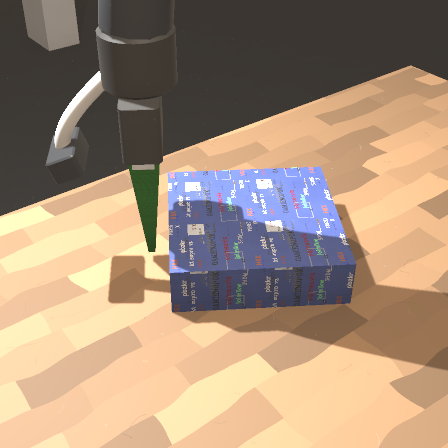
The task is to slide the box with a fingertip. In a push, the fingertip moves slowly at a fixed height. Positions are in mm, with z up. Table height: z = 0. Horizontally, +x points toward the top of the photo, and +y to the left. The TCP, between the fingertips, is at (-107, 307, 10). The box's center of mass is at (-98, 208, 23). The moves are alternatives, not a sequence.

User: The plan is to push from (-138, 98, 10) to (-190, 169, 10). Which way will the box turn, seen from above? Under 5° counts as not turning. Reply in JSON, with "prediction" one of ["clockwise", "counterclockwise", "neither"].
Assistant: {"prediction": "clockwise"}

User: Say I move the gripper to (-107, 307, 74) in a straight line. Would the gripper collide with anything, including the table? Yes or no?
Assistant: No

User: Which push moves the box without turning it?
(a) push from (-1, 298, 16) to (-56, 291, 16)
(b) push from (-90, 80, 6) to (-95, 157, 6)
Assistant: (b)
